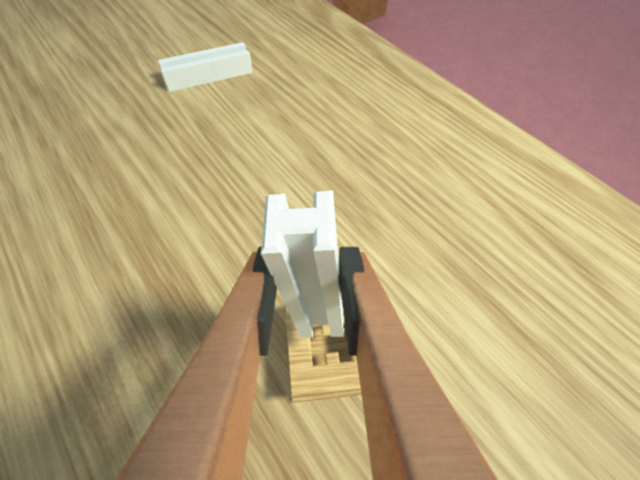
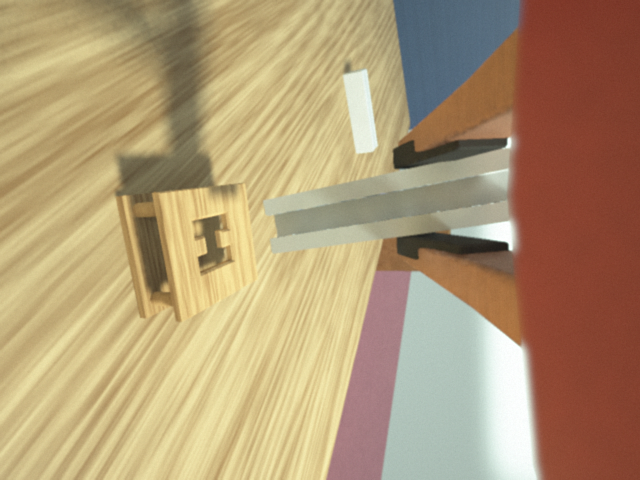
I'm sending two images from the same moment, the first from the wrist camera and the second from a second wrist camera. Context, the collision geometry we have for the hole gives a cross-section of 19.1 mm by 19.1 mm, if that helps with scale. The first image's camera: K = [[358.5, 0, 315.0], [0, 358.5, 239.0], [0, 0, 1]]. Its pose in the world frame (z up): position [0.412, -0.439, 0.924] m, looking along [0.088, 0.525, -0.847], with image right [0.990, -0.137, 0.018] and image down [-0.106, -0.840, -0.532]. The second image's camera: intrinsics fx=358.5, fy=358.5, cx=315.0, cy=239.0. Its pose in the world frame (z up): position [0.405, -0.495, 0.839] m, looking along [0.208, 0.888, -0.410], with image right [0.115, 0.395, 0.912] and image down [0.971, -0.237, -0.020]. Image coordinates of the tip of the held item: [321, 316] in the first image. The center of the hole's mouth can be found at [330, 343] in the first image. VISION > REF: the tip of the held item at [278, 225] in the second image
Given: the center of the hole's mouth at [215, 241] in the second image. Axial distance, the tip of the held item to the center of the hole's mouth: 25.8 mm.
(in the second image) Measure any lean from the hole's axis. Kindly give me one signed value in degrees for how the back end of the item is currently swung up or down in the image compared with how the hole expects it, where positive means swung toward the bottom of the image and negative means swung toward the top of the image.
-6.5°
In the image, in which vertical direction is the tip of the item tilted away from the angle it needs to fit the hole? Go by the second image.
Down
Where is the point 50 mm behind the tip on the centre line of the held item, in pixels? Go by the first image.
[308, 264]
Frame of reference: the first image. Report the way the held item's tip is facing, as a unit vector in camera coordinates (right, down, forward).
[0.10, 0.52, 0.85]
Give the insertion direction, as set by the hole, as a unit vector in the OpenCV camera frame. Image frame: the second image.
[-0.91, 0.02, 0.41]
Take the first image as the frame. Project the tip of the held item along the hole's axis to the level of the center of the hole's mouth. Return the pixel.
[320, 335]
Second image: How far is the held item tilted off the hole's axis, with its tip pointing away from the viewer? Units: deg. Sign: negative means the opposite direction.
1.4
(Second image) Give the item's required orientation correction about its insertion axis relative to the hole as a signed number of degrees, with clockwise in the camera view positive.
-5.8°
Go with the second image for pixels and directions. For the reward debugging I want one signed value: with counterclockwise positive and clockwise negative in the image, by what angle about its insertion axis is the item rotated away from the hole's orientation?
-5.8°
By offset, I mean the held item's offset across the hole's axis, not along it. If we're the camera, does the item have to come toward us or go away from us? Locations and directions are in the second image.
toward us
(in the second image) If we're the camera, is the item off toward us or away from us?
away from us
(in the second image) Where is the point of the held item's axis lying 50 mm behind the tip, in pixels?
[422, 200]
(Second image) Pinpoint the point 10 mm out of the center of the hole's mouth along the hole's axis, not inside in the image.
[236, 241]
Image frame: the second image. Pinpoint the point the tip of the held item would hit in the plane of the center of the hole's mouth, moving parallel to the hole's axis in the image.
[220, 228]
